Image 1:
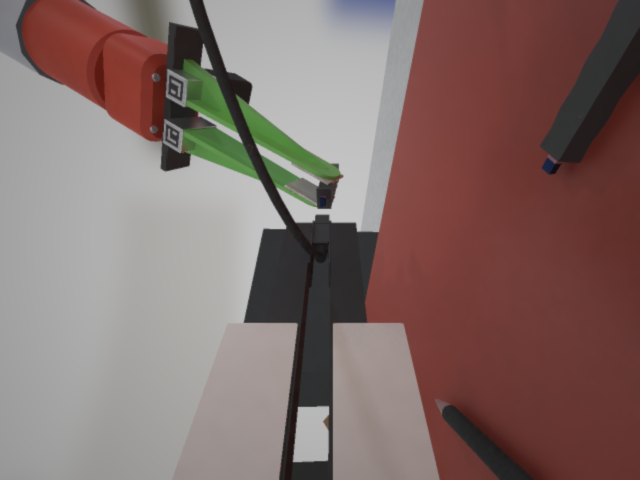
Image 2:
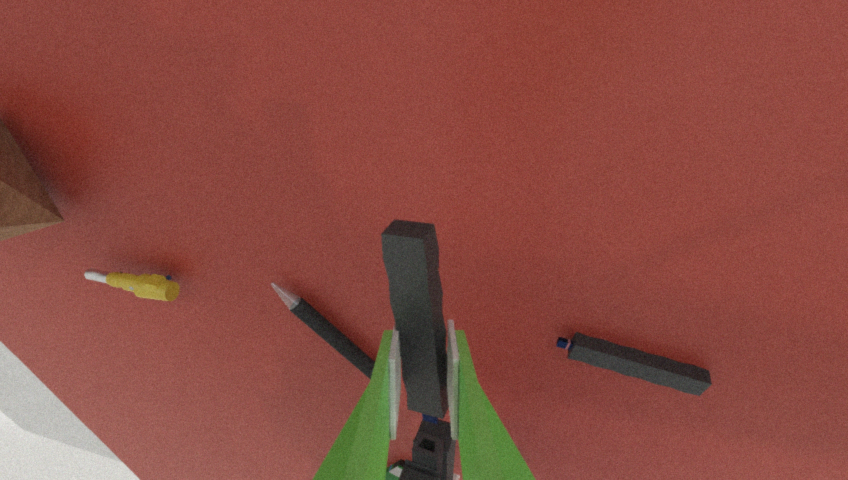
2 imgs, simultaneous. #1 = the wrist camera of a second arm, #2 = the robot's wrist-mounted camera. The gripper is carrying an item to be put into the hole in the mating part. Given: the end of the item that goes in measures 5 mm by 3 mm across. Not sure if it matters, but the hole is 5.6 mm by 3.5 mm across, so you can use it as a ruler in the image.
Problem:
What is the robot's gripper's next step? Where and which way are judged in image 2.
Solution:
Swing the item's back end 5° right and 7° toward the camera, pivoting on its tip. Turn it 2° counterclockwise, as seen from its back end. Shift the item 1 mm left and 1 mm away from the camera. Then push it straight in.
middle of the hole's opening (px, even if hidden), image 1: (322, 222)
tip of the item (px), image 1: (322, 203)
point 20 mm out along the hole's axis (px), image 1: (323, 204)
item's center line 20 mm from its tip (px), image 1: (326, 191)
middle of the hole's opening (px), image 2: (427, 444)
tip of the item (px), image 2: (431, 418)
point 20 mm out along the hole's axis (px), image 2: (428, 412)
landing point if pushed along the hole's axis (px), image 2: (431, 447)
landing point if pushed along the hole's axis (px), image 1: (321, 220)
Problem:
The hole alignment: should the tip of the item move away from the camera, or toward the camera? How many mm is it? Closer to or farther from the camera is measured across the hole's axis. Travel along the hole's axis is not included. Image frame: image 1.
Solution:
1 mm away
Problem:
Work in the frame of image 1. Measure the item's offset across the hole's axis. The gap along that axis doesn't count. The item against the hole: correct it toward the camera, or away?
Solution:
away
